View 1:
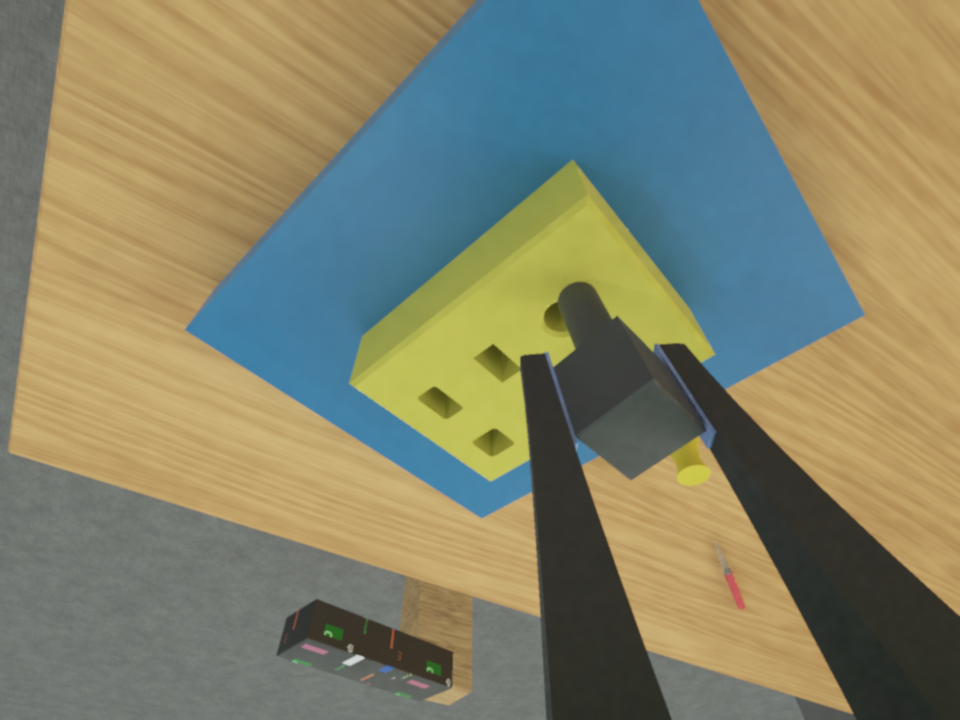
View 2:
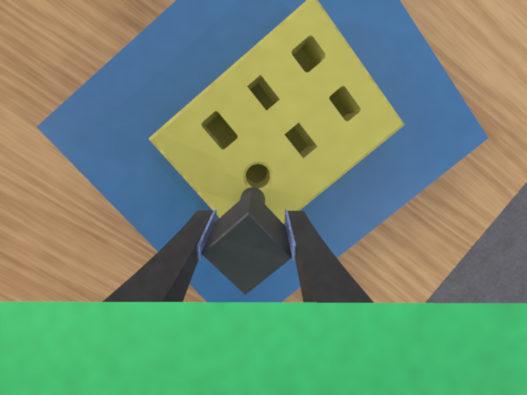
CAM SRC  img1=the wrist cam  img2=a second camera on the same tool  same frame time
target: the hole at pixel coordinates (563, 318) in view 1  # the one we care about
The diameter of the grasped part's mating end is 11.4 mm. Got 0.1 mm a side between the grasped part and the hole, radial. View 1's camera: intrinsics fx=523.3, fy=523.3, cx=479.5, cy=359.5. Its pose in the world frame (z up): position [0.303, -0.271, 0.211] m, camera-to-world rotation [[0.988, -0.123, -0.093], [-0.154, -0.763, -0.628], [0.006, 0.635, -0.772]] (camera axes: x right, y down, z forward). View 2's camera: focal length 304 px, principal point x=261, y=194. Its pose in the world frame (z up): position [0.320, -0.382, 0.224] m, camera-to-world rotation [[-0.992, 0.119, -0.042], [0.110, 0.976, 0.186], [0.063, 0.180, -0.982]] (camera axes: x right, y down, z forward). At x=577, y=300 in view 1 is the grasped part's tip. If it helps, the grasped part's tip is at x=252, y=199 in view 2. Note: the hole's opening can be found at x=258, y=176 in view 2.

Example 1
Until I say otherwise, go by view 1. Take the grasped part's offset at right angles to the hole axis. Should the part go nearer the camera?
No
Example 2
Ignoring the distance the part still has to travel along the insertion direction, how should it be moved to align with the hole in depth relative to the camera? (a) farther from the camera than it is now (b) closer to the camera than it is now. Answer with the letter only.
a
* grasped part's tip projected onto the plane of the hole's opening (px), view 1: x=574, y=290
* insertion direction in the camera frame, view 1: [-0.01, -0.64, 0.77]
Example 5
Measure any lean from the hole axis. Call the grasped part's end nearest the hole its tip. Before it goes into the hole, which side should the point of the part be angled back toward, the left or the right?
It should be angled back toward the right.
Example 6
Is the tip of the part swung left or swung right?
It's swung left.
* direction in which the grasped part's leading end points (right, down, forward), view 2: [0.00, -0.27, 0.96]
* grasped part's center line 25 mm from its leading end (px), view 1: x=600, y=347
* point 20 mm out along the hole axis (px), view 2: x=260, y=182
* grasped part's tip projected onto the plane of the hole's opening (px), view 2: x=252, y=197
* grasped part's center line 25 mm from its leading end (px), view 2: x=250, y=217
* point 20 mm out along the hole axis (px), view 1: x=572, y=361
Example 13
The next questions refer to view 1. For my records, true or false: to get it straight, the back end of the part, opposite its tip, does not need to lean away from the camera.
False
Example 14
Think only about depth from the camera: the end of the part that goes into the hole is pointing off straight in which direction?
Away from the camera
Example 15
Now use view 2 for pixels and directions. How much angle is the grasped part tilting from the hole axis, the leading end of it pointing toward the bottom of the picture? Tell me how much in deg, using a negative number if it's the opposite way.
-5
